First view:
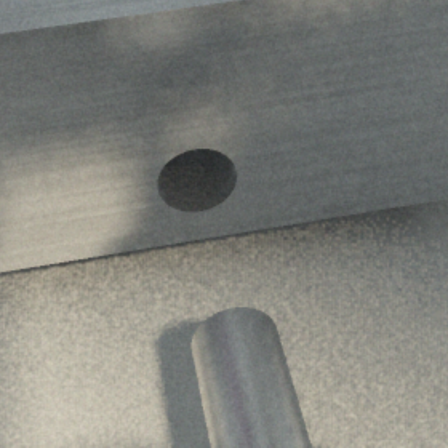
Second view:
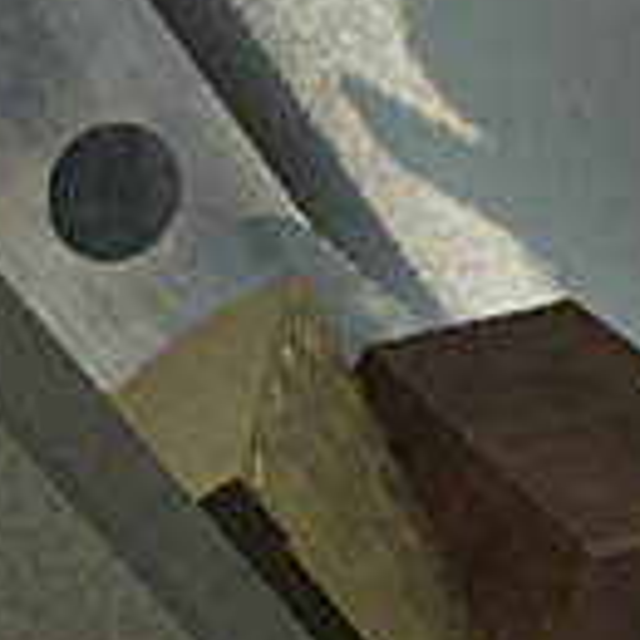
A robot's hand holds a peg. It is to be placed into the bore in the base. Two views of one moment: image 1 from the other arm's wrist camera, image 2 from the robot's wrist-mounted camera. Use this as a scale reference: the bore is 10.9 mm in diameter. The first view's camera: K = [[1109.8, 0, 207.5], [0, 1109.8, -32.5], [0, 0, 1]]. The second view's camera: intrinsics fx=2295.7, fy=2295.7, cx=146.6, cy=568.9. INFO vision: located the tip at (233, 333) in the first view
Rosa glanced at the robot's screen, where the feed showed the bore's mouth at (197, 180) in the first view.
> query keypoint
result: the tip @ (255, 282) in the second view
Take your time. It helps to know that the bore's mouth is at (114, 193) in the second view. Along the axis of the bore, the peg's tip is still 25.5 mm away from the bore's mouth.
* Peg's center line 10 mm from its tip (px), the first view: (249, 401)
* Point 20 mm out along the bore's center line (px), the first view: (223, 290)
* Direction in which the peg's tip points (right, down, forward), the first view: [-0.16, -0.44, 0.88]
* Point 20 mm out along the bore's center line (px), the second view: (211, 269)
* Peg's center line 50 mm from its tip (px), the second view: (616, 626)
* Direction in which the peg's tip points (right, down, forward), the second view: [-0.30, -0.43, 0.85]
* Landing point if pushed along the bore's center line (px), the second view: (125, 183)
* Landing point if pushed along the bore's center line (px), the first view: (198, 187)
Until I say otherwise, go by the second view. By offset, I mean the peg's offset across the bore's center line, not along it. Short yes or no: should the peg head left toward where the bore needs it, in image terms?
Yes
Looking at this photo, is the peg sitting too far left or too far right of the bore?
It's sitting too far right.
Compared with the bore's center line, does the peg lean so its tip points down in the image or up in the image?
Up
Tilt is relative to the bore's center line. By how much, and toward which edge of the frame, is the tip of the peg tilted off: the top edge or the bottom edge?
1.8° toward the top edge
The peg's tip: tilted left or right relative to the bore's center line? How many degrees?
Right, 2.3°
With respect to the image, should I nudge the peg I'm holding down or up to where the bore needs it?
down
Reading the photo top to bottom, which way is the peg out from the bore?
Toward the top
